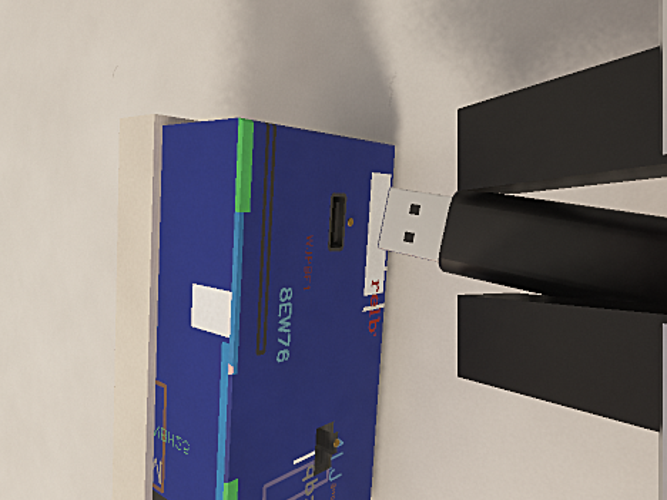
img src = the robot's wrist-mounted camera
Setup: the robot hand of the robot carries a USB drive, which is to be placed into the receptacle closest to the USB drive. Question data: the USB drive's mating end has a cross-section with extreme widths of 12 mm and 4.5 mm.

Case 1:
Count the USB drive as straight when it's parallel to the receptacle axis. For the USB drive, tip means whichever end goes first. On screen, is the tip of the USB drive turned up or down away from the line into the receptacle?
up
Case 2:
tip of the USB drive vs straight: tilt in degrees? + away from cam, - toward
-9.8°
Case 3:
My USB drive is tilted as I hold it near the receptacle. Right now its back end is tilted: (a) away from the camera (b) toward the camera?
a
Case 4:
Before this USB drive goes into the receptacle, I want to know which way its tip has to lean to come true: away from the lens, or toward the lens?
Away from the lens
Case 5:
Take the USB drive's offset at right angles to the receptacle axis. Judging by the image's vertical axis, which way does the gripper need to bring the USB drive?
Down
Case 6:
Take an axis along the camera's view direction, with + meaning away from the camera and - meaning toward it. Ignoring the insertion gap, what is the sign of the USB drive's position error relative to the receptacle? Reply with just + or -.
-
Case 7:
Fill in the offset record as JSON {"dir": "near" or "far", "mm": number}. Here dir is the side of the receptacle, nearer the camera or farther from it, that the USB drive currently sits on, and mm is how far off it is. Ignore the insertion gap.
{"dir": "near", "mm": 14.0}
